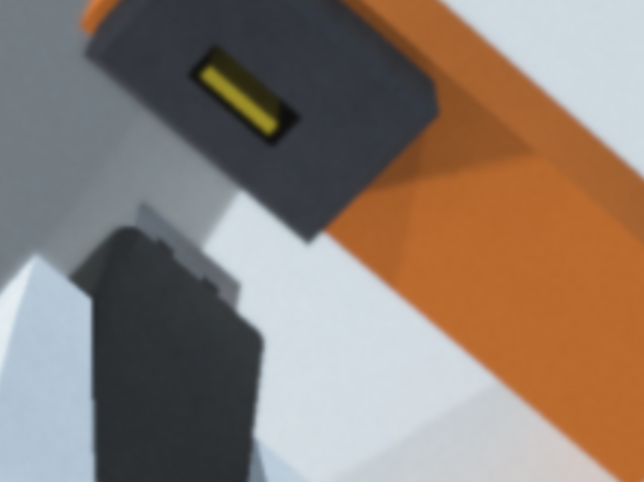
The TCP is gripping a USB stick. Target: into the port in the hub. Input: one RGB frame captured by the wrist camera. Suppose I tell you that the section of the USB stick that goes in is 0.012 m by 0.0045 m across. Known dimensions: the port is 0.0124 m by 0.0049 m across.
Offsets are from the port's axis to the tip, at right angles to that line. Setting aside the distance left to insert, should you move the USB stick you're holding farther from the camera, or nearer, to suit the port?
Nearer
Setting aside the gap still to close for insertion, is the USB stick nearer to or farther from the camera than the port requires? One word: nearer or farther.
farther
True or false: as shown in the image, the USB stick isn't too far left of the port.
False
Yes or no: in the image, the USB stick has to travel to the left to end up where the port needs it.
No
